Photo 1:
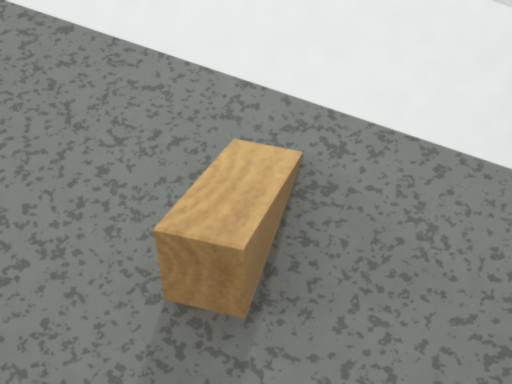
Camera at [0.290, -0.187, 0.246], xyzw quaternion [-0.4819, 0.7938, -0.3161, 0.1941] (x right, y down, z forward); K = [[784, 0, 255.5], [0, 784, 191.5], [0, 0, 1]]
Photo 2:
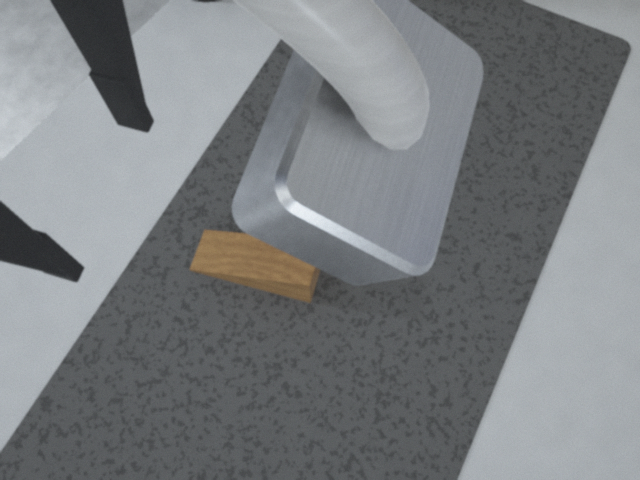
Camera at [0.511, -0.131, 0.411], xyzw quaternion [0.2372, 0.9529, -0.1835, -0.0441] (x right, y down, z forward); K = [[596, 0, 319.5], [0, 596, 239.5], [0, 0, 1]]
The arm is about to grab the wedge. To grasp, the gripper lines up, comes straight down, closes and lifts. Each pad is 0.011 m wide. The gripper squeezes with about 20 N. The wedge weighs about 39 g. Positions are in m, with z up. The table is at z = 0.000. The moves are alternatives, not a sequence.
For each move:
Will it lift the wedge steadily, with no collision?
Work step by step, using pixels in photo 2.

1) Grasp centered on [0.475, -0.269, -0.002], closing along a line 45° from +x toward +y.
Open fingertips: [263, 310] and [289, 235]
Their height above the table: -0.002 m
Way in: a finger hits the table at [299, 230].
Answer: No

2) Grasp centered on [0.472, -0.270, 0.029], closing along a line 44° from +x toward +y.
Open fingertips: [262, 295] and [291, 217]
Their height above the table: 0.029 m
Way in: clear.
The fingers overlap it by 0.003 m from their tips.
Width at the pads: 0.032 m
Once gripped, the pads press on it about 5° from head-on.
Weight: about 39 g
Center of mass: [272, 264], 0.006 m horizontally from the middle of where it's gripped
The pads can hold that.
Answer: Yes

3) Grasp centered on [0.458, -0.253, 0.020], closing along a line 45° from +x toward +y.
Open fingertips: [293, 311] and [319, 232]
Their height above the table: 0.020 m
Way in: clear.
The fingers overlap it by 0.021 m from their tips.
Width at the pads: 0.032 m
Once gripped, the pads press on it head-on.
Weight: about 39 g
Center of mass: [272, 264], 0.026 m horizontally from the middle of where it's gripped
The pads can hold that.
Answer: Yes

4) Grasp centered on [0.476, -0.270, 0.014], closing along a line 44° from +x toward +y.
Open fingertips: [259, 304] and [288, 228]
Their height above the table: 0.014 m
Way in: clear.
The fingers overlap it by 0.017 m from their tips.
Width at the pads: 0.032 m
Once gripped, the pads press on it head-on.
Weight: about 39 g
Center of mass: [272, 264], 0.002 m horizontally from the middle of where it's gripped
The pads can hold that.
Answer: Yes

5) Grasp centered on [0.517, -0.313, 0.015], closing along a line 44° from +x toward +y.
Open fingertips: [179, 277] and [211, 203]
Their height above the table: 0.015 m
Way in: clear.
Between the pads: nothing. They close 0.009 m short of it.
Answer: No

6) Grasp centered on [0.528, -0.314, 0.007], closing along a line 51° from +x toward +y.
Open fingertips: [171, 288] and [194, 212]
Their height above the table: 0.007 m
Way in: clear.
Between the pads: nothing. They close 0.012 m to the side of it.
Answer: No

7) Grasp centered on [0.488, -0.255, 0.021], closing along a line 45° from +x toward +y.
Open fingertips: [251, 329] and [279, 248]
Their height above the table: 0.021 m
Way in: a finger hits the wedge at [290, 238].
Answer: No
